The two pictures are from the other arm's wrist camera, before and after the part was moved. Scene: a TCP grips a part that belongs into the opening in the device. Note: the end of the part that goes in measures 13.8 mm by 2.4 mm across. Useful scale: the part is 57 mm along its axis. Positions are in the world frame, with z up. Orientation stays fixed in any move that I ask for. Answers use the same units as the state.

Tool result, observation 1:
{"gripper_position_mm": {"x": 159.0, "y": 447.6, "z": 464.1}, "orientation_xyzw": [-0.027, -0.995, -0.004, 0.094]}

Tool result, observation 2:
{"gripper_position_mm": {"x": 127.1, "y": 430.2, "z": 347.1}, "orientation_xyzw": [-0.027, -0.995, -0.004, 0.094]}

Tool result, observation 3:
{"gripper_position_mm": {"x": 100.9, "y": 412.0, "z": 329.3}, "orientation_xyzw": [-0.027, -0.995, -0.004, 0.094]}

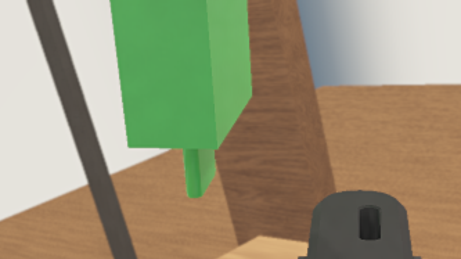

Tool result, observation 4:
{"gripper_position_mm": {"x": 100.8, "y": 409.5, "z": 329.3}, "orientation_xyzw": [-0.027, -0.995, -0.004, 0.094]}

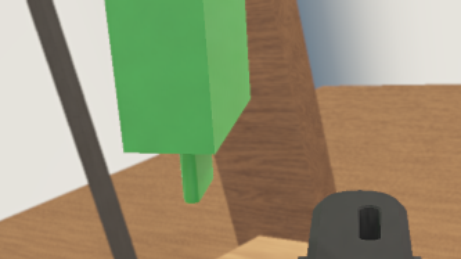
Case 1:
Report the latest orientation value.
[-0.027, -0.995, -0.004, 0.094]
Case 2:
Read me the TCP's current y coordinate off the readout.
409.5 mm
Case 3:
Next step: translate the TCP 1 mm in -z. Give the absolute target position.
{"x": 100.8, "y": 409.5, "z": 328.3}
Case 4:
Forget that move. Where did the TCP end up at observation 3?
{"x": 100.9, "y": 412.0, "z": 329.3}
